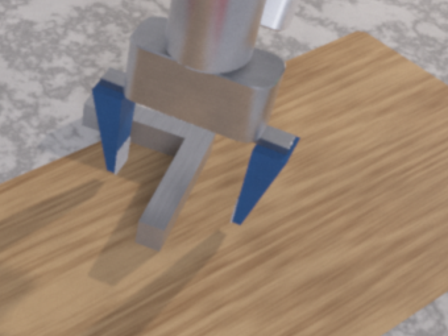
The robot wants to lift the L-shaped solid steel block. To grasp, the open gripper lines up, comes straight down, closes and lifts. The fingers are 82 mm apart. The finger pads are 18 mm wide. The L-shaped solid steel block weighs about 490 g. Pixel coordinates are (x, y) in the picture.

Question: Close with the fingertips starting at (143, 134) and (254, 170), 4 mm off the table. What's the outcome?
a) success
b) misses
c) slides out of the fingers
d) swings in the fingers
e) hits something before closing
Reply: e
